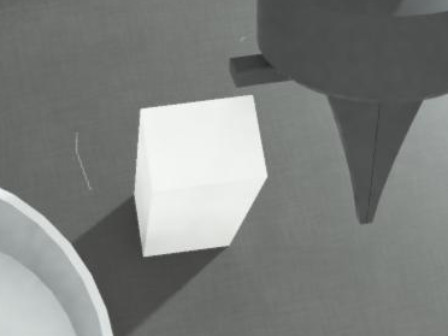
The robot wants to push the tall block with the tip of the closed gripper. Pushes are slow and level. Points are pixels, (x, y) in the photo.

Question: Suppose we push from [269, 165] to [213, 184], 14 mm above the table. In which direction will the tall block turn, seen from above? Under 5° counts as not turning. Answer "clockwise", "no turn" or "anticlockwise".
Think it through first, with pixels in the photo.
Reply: In the photo, it goes mostly left.
The center of mass is at [190, 186]. Projected to the push's height, it's at [183, 212].
The push's line passes above the center of mass.
Pushing left, above the center of mass, turns it counterclockwise.
Answer: anticlockwise
